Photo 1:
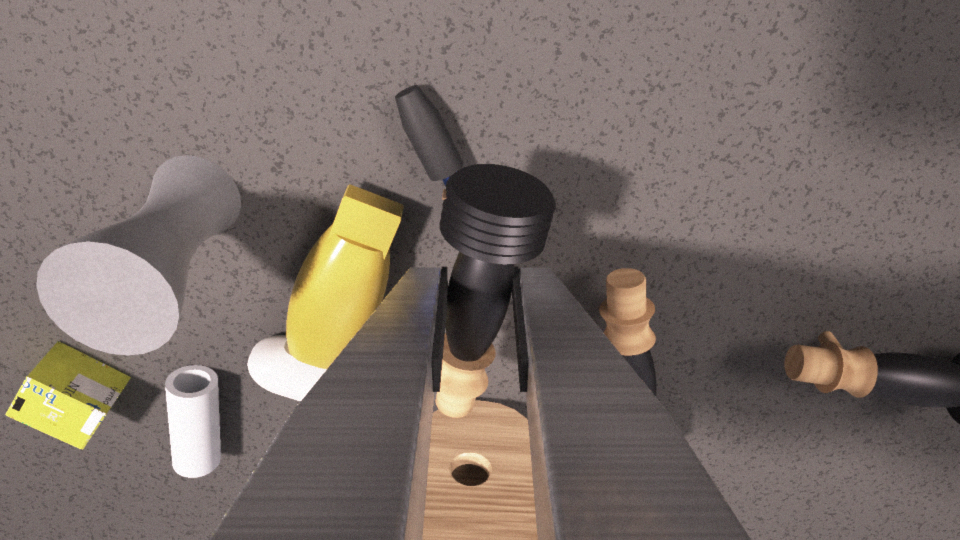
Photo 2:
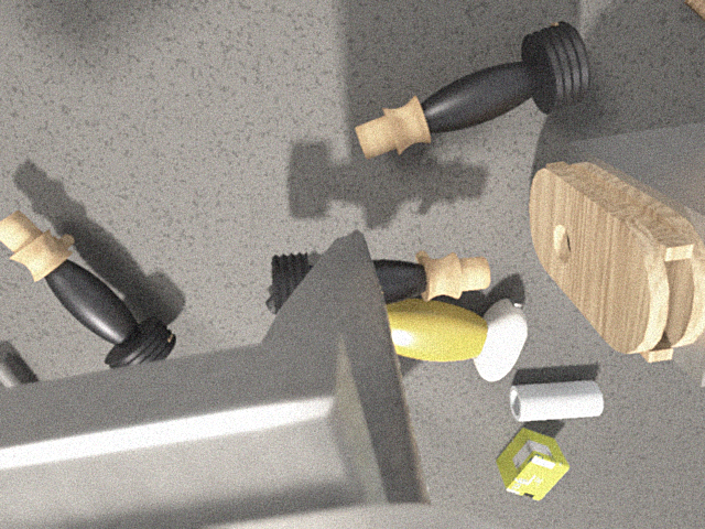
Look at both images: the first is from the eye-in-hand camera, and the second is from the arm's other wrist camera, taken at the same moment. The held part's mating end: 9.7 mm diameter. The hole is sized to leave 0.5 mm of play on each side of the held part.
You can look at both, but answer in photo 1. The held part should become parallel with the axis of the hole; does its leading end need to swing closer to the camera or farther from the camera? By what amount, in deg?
5 deg closer
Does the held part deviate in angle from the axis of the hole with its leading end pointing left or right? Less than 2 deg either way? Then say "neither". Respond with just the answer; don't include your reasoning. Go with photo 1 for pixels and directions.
Left
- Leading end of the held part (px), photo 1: (454, 403)
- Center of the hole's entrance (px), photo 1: (470, 469)
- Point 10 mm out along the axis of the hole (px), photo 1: (473, 442)
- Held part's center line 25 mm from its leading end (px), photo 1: (470, 329)
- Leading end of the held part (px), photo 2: (484, 272)
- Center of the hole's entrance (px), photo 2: (561, 244)
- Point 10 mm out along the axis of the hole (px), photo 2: (528, 249)
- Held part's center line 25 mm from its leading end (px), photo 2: (403, 280)
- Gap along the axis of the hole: 23.1 mm
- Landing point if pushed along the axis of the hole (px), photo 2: (560, 261)
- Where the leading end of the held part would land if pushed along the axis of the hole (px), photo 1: (449, 467)
